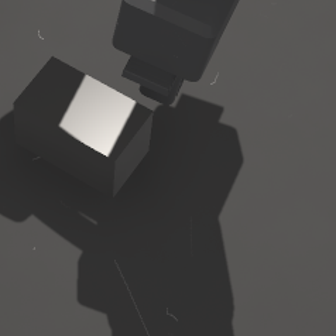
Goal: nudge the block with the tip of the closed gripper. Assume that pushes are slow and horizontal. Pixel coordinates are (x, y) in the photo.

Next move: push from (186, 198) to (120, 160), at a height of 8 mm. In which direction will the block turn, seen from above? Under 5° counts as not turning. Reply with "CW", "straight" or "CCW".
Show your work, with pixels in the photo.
In the photo, it goes mostly left.
The center of mass is at (82, 127). Projected to the push's height, it's at (82, 139).
The push's line passes through the center of mass.
Pushing left, through the center of mass, slides it with almost no turn.
Answer: straight
